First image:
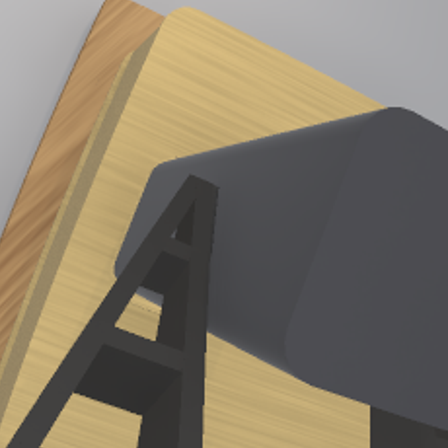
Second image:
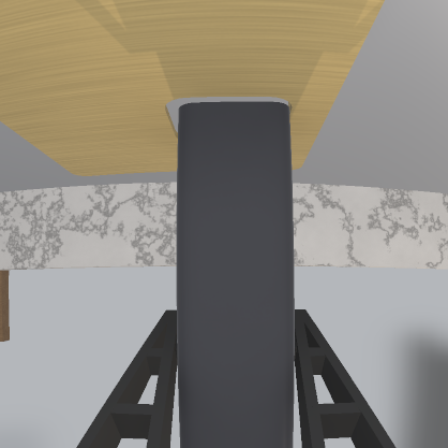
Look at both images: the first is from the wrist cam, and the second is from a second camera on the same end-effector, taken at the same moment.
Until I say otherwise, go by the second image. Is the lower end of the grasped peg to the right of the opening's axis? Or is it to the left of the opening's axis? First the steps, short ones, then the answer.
Tip at (234, 123), opening at (228, 122)
Gap along the axis ≈ 0.2 mm
Pushed straight in, it lands at (234, 122)
Its miss has a component of 5.3 px right
Scale that way ≈ 2.78 px/mm
Offset = 5.3 / 2.78 = 1.9 mm
Final answer: Right
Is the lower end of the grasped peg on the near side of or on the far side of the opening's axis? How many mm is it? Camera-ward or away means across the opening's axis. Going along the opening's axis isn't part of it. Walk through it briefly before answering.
The second image: tip at (234, 123), opening at (228, 122)
The first image: tip at (193, 242), opening at (198, 247)
Let g be the gap along the axis, d the offset away from the second image's camera, and s the offset to the right in the second image
s ≈ 1.9 mm
In the second image it looks 0.5 mm out along the axis: 0.92 g + 0.39 d = 0.5
In the first image it looks -1.1 mm across the axis (down is positive): -0.98 d - 0.22 s = -1.1
Solving: g = 0.2 mm, d = 0.7 mm
Final answer: Far side, 0.7 mm
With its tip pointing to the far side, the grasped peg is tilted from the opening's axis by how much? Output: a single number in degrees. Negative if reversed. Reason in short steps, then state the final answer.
If it were straight, the grasped peg would be seen about 67° from end-on
It's seen about 67° from end-on
Its rear end leans 67 - 67 = 0°
Final answer: 0
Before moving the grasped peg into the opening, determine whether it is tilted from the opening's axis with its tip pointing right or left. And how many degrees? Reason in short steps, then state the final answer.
Tip at (234, 123)
50 mm back along its center line: (235, 260)
If it were straight, that would be at (234, 260)
The difference has a component of 0.5 px right
At about 2.92 px/mm, that's 0.5 / 2.92 = 0.2 mm
Its rear end leans asin(0.2 / 50) = 0° that way
Final answer: 0°
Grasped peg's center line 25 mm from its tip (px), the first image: (220, 247)
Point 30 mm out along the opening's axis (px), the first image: (232, 253)
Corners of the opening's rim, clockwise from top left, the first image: (158, 147), (290, 206), (237, 343), (100, 291)
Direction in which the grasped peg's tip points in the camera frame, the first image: [-0.39, -0.01, 0.92]
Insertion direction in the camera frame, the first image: [-0.39, -0.01, 0.92]
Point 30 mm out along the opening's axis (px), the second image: (229, 201)
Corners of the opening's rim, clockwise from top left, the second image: (160, 98), (294, 97), (281, 142), (178, 143)
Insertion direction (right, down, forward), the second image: [0.00, -1.00, -0.02]
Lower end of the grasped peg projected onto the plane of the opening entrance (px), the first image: (193, 242)
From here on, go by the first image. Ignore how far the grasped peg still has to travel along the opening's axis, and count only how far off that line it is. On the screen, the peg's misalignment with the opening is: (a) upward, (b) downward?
(a) upward
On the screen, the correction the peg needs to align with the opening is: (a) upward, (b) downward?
(b) downward
